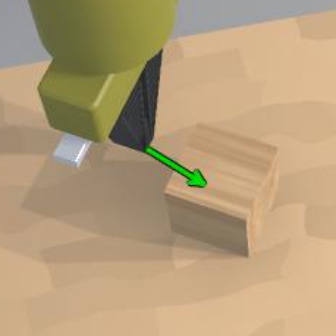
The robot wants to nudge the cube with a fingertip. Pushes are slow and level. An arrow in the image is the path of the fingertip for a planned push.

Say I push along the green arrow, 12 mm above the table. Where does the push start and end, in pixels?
From [148, 149] to [202, 183]

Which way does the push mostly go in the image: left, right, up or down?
right

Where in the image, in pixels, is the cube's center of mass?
[223, 190]

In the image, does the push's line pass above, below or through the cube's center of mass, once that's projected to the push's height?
Through it

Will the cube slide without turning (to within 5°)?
Yes.
